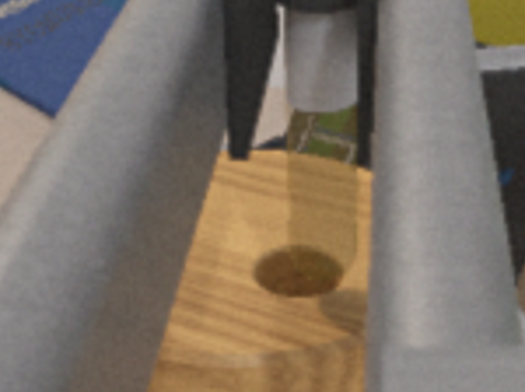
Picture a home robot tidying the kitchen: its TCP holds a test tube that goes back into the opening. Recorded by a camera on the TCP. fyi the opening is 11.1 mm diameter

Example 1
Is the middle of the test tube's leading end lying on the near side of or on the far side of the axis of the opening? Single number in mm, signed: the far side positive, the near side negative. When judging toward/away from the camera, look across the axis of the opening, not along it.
-4.5
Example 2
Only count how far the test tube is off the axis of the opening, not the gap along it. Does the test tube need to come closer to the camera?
No.
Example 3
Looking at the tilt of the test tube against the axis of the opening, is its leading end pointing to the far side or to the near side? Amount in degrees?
Far side, 1.1 deg
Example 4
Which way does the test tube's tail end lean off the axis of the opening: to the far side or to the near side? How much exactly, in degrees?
Near side, 1.1 deg
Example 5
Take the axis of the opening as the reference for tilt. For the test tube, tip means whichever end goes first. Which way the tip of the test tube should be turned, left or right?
It should be turned to the left.
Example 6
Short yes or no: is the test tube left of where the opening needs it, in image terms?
No
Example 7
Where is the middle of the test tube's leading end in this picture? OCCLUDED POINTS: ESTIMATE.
(324, 275)
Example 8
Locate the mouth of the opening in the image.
(299, 270)
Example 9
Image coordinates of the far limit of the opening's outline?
(300, 246)
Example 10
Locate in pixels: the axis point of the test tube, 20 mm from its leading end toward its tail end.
(321, 123)
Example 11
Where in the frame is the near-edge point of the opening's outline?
(297, 295)
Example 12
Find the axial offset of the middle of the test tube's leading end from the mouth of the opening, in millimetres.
2.2 mm
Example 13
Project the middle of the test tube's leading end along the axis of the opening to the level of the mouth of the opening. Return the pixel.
(323, 291)
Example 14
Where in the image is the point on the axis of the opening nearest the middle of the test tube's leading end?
(300, 254)
